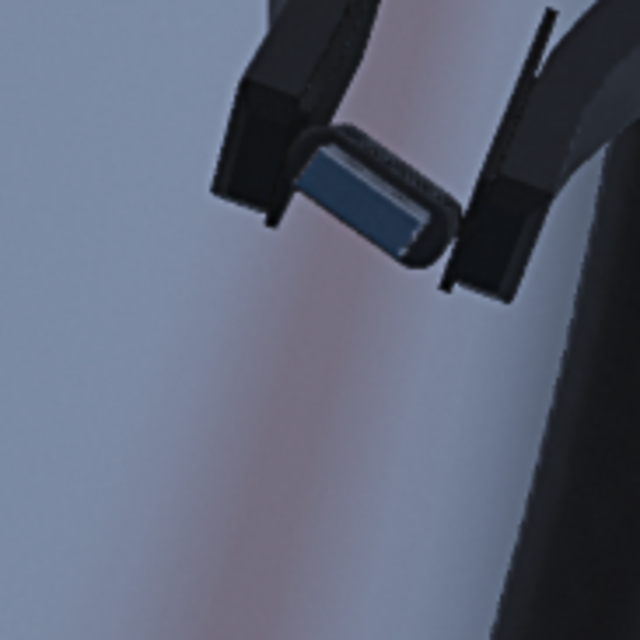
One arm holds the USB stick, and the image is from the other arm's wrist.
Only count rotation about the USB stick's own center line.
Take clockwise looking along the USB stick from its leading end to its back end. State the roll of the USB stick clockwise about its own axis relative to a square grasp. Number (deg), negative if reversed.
15
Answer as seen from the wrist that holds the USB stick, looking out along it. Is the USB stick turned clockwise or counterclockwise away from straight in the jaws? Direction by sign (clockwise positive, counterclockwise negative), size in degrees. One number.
-15
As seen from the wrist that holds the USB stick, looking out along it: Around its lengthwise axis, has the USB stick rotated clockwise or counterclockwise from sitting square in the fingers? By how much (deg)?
15 degrees counterclockwise
